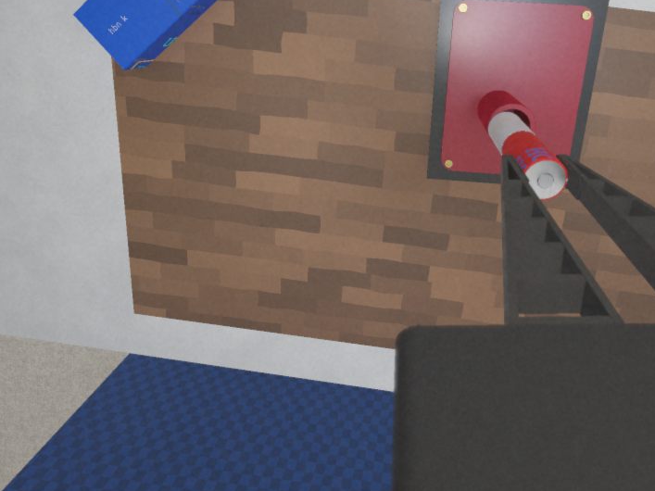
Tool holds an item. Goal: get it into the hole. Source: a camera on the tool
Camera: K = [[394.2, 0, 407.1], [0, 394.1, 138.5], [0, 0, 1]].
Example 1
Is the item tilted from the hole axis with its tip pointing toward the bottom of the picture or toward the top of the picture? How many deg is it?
up, 4 degrees
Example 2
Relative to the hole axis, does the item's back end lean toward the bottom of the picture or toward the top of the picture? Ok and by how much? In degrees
down, 4 degrees
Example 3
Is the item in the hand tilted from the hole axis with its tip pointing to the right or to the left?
left
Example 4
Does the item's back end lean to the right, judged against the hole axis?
yes
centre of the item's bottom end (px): (504, 127)
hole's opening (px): (511, 126)
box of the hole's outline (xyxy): [493, 108, 530, 144]
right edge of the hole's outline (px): (530, 127)
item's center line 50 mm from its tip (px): (532, 164)
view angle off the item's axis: 23 degrees
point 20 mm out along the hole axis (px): (519, 136)
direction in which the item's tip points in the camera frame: [-0.01, -0.34, 0.94]
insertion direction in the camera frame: [0.05, -0.27, 0.96]
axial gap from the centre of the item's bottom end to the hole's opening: 1 mm
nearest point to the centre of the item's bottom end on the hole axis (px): (512, 127)
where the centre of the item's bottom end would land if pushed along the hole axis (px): (504, 127)
